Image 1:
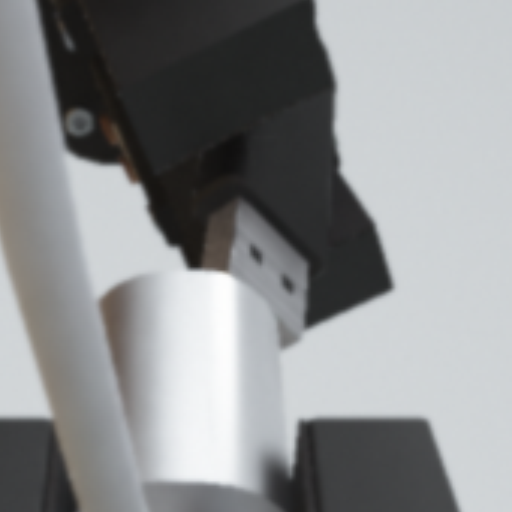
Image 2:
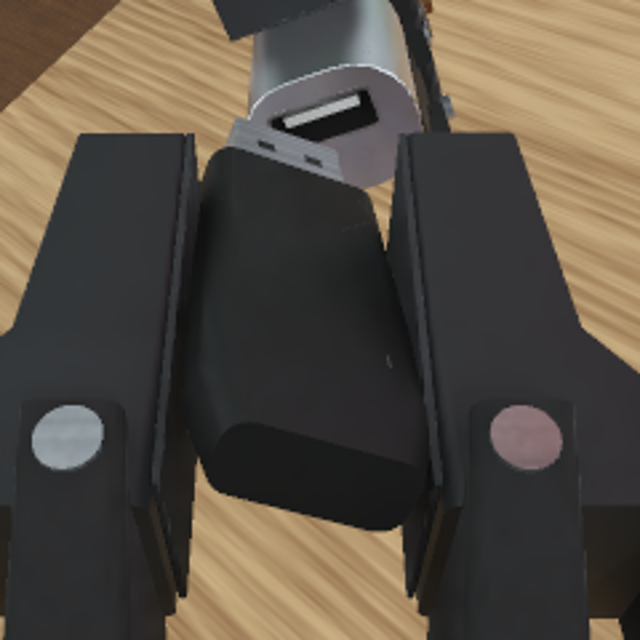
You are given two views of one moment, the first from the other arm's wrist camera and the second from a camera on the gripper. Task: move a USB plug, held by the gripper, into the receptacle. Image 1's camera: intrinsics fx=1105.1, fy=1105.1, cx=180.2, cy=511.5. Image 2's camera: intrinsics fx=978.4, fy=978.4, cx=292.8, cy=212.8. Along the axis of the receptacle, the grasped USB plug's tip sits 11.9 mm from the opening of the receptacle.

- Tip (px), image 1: (251, 317)
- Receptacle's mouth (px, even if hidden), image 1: (207, 366)
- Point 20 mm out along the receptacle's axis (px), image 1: (204, 240)
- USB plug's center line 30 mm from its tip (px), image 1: (270, 137)
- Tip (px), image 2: (279, 150)
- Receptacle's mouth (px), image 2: (324, 121)
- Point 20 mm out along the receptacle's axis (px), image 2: (328, 215)
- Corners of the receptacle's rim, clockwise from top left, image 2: (268, 120), (366, 87), (380, 121), (284, 153)
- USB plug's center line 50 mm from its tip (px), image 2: (313, 452)
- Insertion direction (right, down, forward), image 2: [0.00, -0.58, 0.81]
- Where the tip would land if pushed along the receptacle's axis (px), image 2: (281, 98)
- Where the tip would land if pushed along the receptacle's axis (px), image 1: (256, 396)

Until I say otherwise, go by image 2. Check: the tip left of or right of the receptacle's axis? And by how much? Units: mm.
Left, 5.2 mm

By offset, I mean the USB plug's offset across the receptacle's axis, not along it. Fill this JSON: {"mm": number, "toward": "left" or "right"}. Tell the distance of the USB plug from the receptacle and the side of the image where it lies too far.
{"mm": 5.2, "toward": "left"}

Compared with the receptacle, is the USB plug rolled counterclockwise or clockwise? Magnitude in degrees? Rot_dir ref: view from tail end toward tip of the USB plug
Clockwise, 43°

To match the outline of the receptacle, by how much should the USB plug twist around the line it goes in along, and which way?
Anticlockwise, 43°.

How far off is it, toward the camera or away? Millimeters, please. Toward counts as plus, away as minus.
+3.2 mm

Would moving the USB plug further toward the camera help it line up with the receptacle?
No

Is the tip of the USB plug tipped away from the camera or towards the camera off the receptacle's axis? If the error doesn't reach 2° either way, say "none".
Away

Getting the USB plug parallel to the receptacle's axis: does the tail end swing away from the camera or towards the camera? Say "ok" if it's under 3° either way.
Away

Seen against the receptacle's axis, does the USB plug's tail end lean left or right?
Right

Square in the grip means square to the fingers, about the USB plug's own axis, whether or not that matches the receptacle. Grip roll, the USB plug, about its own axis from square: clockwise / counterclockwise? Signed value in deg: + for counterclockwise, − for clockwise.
-21

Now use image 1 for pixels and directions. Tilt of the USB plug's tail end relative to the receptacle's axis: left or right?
Right

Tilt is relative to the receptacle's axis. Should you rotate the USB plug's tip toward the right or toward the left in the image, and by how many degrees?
Toward the right, 7°

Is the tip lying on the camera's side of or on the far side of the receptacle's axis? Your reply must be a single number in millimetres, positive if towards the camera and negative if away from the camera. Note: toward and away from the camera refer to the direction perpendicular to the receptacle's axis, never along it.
-4.1

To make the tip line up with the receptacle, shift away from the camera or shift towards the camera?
Towards
